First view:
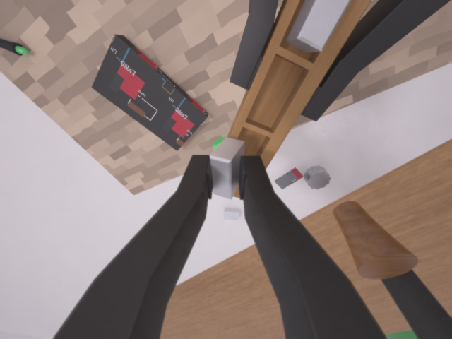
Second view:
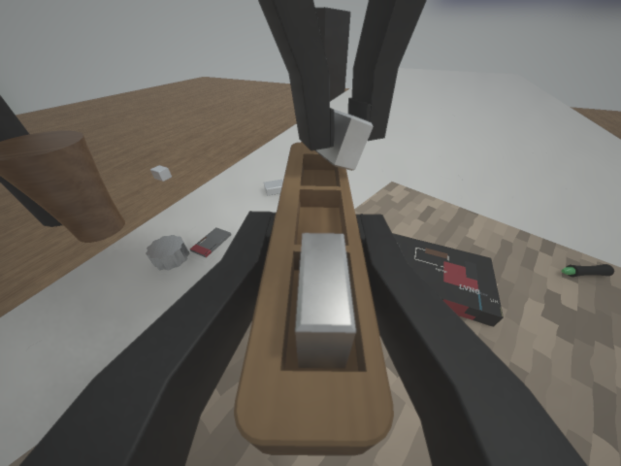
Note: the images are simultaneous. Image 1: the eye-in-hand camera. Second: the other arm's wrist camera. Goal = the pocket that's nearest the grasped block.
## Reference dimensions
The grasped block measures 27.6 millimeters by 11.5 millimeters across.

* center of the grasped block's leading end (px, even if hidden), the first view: (235, 158)
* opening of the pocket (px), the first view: (244, 156)
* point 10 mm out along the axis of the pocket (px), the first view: (245, 164)
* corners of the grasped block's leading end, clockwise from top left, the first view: (228, 138), (243, 141), (242, 175), (228, 172)
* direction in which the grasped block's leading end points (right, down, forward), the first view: [0.40, -0.58, 0.71]
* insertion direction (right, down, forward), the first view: [0.04, -0.55, 0.83]
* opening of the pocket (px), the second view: (320, 168)
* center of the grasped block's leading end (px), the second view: (331, 159)
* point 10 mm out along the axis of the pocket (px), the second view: (320, 149)
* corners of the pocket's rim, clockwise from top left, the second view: (303, 153), (336, 154), (340, 186), (300, 185)
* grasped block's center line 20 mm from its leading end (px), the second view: (346, 117)
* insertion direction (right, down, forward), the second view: [-0.02, 0.75, 0.67]
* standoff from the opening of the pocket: 4.0 mm
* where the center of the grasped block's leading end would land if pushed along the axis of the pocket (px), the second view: (331, 167)
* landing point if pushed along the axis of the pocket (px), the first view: (235, 155)
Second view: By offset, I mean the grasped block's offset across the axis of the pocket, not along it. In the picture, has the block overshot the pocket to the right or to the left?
It has overshot to the right.
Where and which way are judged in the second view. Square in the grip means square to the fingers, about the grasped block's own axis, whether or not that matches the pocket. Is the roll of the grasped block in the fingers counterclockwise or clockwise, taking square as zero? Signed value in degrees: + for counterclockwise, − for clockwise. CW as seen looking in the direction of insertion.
+2
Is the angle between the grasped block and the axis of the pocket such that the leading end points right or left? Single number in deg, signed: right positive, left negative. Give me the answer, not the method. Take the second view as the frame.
-17
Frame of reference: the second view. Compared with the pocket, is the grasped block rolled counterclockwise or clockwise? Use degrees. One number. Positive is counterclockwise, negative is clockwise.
+21
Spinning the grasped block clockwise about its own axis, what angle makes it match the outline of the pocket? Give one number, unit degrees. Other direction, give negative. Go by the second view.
+21
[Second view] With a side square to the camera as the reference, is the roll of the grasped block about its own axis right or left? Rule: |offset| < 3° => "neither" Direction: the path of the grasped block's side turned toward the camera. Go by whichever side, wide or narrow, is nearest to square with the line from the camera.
right
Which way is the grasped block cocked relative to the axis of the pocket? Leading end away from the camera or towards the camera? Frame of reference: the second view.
towards
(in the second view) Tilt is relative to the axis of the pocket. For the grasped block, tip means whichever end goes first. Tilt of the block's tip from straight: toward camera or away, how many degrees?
Toward, 14°
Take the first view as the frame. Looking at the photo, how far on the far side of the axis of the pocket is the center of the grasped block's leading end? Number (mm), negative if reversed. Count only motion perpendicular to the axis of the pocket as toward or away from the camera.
-0.9
